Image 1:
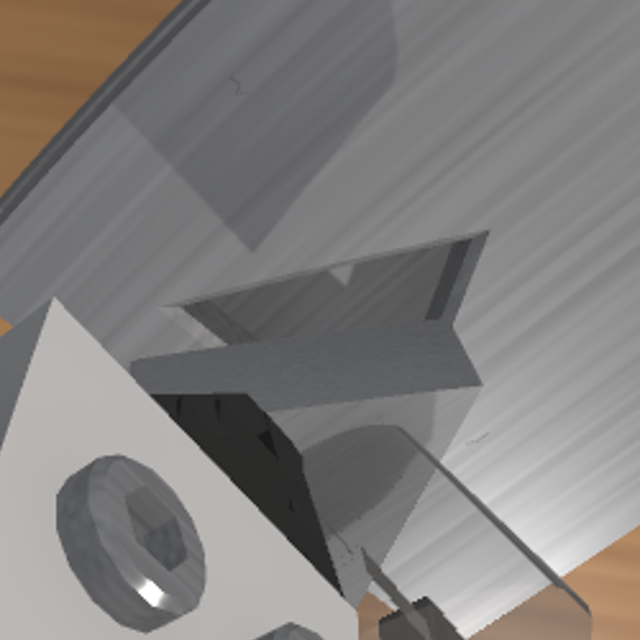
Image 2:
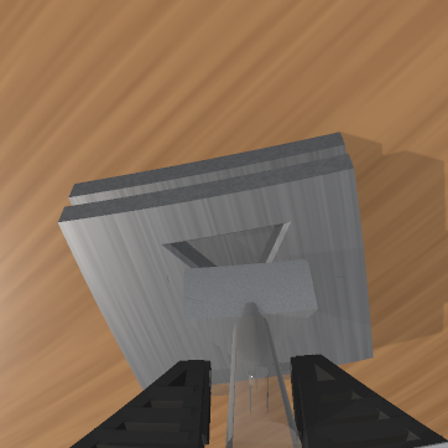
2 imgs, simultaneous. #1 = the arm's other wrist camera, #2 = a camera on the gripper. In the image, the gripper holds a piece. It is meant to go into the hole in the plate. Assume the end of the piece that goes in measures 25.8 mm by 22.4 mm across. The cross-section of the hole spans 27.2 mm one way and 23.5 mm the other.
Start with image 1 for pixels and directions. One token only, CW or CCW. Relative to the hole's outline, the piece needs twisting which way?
CCW
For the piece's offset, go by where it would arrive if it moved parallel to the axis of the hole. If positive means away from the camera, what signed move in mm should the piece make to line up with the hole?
+0.7 mm
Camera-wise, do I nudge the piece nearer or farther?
farther
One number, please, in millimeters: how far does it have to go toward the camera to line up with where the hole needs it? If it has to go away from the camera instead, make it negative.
-0.7 mm
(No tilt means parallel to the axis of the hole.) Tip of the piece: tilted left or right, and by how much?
Left by 5°
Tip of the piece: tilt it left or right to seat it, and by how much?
Right by 5°
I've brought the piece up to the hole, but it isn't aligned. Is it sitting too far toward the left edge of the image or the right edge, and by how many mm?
The left edge, 4.3 mm
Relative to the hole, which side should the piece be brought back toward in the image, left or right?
Right
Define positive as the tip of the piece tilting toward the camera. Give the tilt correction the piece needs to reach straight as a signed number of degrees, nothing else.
7
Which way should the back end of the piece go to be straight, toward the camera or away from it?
Away from the camera, by 7°.
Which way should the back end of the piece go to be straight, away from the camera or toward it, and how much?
Away from the camera, 7 degrees.
